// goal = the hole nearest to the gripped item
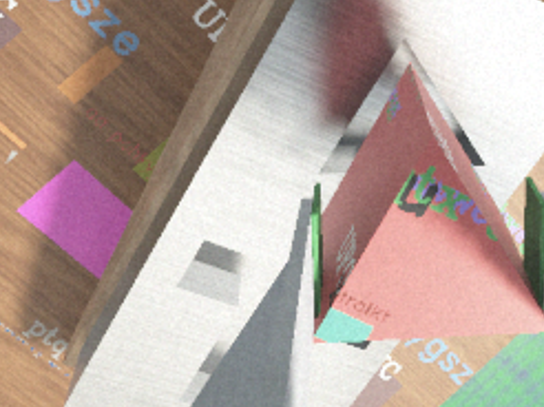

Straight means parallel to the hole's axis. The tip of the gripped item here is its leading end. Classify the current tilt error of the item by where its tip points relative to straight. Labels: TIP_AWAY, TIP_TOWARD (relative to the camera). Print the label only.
TIP_AWAY

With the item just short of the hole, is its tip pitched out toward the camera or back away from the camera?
Back away from the camera

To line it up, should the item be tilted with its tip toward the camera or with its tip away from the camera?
Tilt it 15° with its tip toward the camera.
